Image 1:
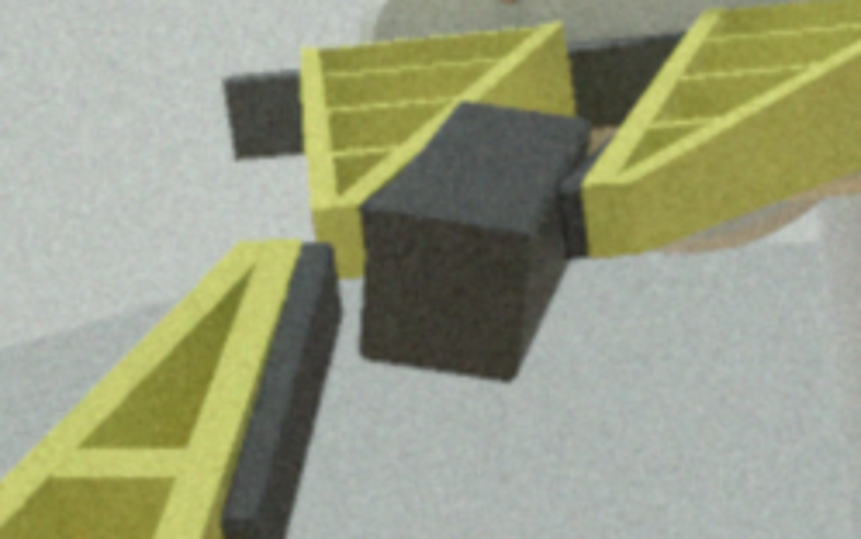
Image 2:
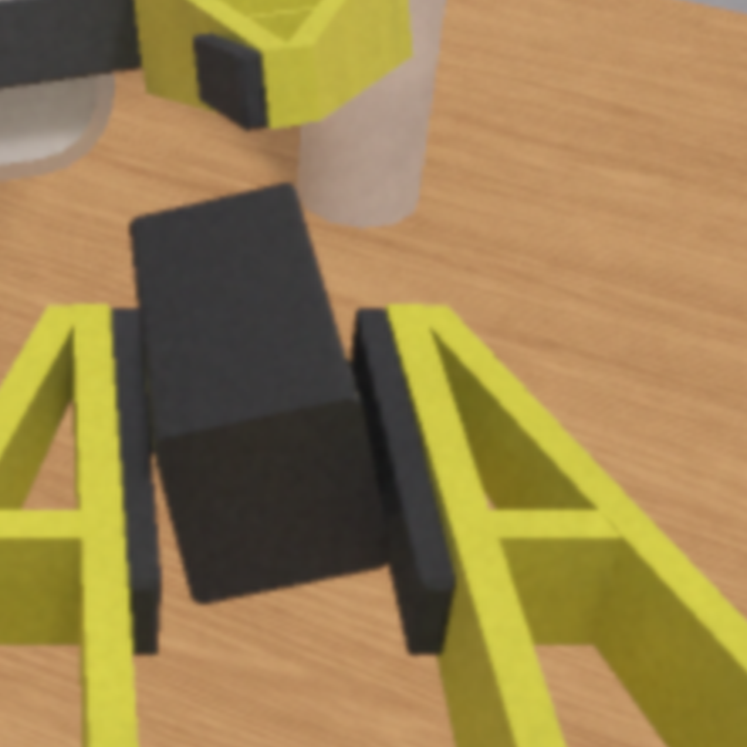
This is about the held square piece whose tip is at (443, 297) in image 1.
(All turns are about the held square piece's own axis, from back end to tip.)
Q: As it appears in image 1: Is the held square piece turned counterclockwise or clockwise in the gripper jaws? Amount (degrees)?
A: 14 degrees clockwise
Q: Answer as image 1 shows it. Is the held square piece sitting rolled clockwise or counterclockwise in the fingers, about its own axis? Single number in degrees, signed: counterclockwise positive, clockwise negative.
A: -14
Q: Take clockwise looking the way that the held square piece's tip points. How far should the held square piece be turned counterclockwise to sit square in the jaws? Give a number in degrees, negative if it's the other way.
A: -14
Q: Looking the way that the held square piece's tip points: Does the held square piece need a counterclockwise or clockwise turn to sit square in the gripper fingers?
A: clockwise
